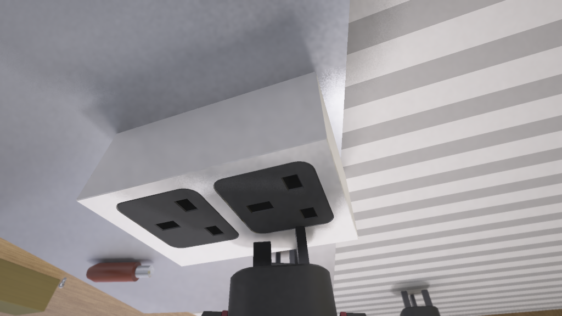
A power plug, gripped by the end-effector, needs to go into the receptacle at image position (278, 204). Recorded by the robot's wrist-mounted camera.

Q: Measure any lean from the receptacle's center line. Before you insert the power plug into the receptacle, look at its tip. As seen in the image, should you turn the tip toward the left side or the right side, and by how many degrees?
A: The right side, 3.0 degrees

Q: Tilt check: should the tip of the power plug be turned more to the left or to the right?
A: right

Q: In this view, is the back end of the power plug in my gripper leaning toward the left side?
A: No

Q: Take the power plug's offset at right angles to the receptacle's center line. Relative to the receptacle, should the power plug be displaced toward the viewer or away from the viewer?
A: Toward the viewer

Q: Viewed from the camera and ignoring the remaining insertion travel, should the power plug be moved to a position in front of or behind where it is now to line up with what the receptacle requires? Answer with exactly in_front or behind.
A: in_front

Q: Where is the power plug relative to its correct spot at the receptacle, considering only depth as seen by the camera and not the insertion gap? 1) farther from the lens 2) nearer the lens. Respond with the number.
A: 1

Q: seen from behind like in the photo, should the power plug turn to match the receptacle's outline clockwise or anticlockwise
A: anticlockwise

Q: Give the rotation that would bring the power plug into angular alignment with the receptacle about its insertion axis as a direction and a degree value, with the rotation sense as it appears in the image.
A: anticlockwise 19.1 deg

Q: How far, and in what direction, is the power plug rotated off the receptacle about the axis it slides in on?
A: 19.1 degrees clockwise
